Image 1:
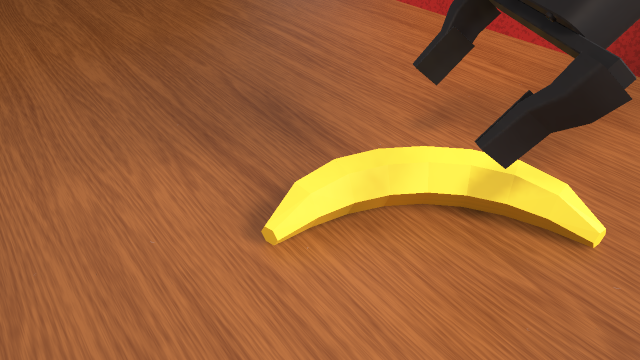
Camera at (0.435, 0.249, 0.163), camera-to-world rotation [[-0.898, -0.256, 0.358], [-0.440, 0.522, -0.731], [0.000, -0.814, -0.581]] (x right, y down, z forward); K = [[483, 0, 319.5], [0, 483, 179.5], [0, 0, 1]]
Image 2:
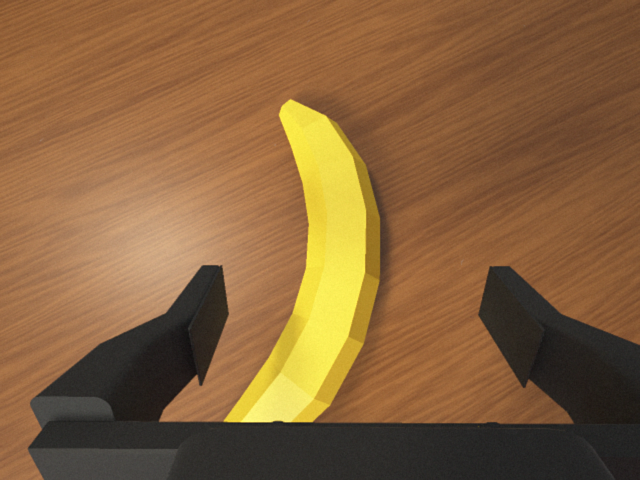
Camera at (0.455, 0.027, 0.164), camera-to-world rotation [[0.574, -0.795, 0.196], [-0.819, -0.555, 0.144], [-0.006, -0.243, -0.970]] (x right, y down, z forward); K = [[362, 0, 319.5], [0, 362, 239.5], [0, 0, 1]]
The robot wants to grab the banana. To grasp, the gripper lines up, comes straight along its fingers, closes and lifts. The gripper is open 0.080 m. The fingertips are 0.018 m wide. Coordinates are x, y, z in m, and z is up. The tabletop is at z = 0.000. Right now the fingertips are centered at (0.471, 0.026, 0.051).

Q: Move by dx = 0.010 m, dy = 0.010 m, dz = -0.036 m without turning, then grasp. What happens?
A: It's held firmly, and lifts cleanly.

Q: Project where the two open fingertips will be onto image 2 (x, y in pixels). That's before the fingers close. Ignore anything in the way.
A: (243, 266) and (435, 266)
